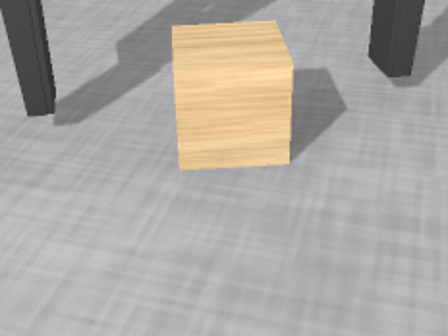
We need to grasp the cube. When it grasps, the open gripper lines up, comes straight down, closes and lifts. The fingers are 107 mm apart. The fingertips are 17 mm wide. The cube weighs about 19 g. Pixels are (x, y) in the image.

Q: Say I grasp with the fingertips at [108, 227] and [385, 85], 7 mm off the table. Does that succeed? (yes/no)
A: no
